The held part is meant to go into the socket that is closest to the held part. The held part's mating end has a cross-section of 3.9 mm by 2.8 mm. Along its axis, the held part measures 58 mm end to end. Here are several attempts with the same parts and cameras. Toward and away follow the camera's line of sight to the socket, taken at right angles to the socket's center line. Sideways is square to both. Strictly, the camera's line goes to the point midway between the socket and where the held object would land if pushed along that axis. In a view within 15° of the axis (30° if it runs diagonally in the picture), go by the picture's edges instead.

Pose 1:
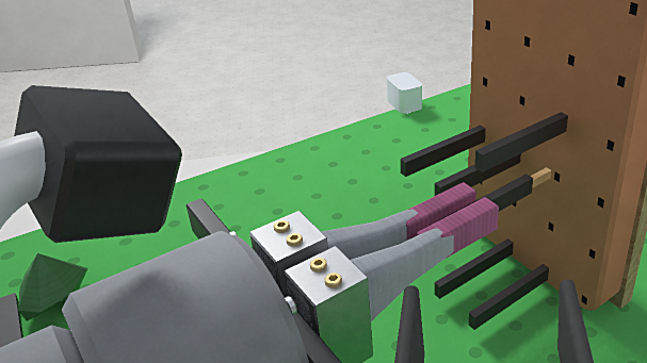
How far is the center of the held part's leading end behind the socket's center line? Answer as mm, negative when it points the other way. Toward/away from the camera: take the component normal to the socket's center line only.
-3.3

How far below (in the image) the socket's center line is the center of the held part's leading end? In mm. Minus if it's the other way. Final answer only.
-3.2
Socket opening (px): (557, 176)

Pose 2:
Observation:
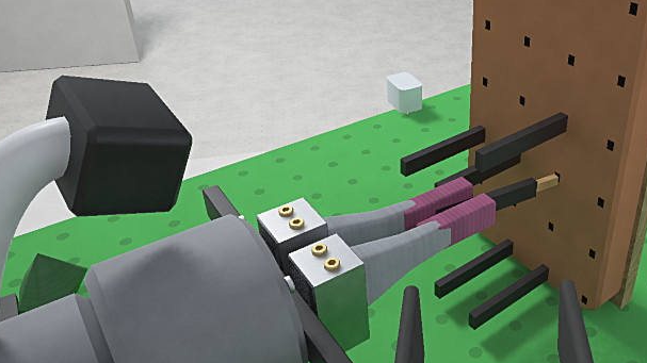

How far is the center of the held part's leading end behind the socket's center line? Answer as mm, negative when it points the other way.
0.9

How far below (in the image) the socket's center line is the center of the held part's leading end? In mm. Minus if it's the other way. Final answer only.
0.7
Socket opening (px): (557, 176)

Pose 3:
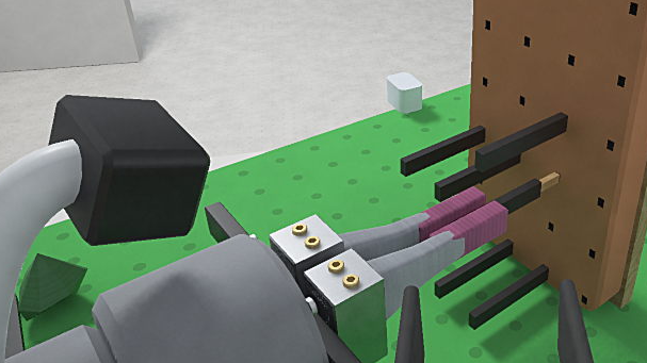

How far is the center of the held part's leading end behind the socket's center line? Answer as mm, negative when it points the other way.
0.0

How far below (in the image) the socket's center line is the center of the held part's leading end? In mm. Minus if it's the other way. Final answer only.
0.0
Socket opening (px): (557, 176)
